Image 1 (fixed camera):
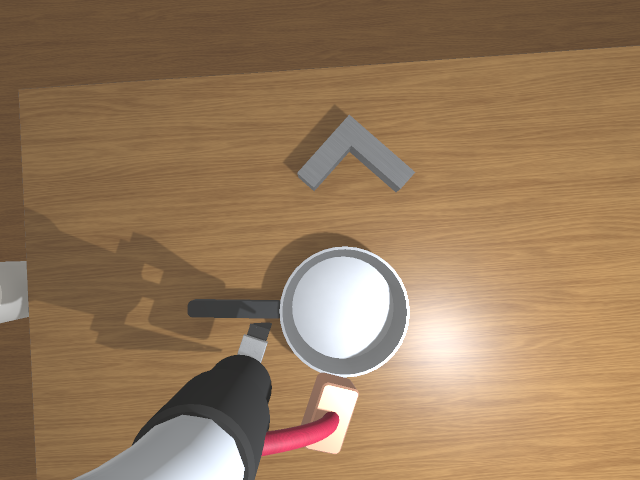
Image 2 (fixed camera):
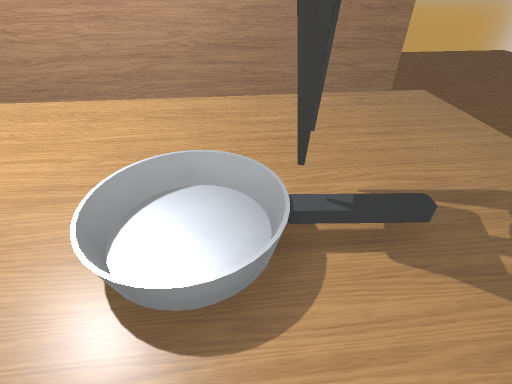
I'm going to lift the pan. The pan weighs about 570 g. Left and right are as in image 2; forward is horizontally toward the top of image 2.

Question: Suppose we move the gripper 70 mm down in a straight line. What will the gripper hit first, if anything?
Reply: The pan
